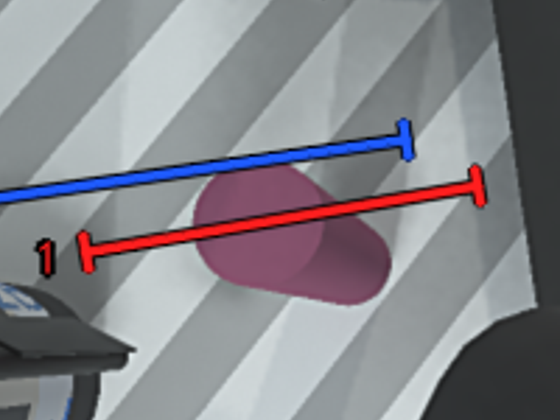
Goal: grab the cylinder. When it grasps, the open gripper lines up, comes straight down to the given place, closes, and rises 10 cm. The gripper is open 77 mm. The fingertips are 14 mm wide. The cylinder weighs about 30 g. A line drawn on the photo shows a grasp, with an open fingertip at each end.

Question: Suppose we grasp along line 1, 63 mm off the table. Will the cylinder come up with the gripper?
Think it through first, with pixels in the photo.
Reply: Open fingertips: (85, 252) and (477, 185)
Way in: clear.
The fingers overlap it by 22 mm from their tips.
Width at the pads: 21 mm
Once gripped, the pads press on it head-on.
Weight: about 30 g
Center of mass: (314, 247), 4 mm horizontally from the middle of where it's gripped
The pads can hold that.
Answer: Yes.
